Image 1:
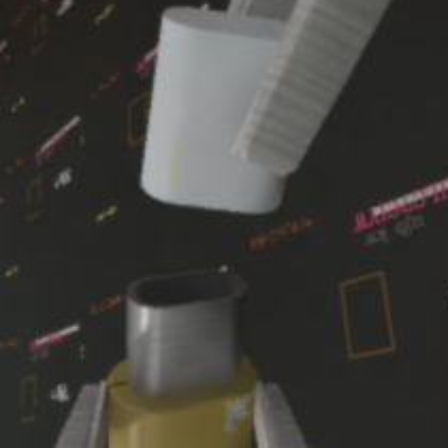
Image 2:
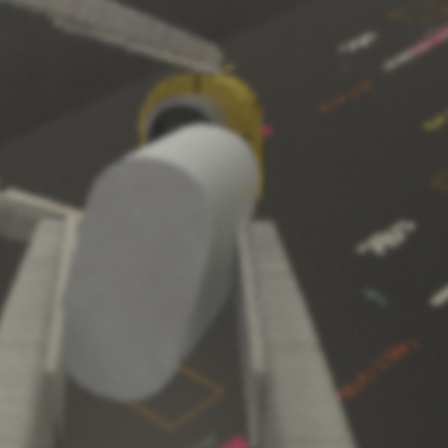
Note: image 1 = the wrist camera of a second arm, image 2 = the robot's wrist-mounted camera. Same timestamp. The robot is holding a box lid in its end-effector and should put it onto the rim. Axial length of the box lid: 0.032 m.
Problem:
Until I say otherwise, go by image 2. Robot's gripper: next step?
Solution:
Swing the box lid's tail end 7° to the right and 4° toward the top of the picture, pivoting on its leading end. Roll it 18° anticlockwise, as seen from its tail end. Shift the box lid 3.8 mm to the left and 5.1 mm toward the top of the picture. Then push it straight on.
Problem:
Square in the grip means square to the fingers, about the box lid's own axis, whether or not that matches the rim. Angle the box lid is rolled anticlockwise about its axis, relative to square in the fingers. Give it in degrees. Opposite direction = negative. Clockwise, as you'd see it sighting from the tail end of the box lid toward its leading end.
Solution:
-15
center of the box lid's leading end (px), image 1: x=210, y=190
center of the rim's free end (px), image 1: x=188, y=287
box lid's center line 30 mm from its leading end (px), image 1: x=239, y=38
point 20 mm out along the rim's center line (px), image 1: x=192, y=195
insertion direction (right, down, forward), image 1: [-0.04, 0.91, 0.42]
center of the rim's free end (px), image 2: x=182, y=174
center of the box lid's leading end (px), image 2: x=195, y=221
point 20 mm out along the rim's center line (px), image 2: x=167, y=185
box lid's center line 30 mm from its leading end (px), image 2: x=138, y=272
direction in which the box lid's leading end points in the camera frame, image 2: [0.24, 0.06, 0.97]
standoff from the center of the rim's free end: 19.0 mm
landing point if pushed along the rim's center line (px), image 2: x=206, y=207
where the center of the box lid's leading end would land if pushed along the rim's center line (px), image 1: x=205, y=275
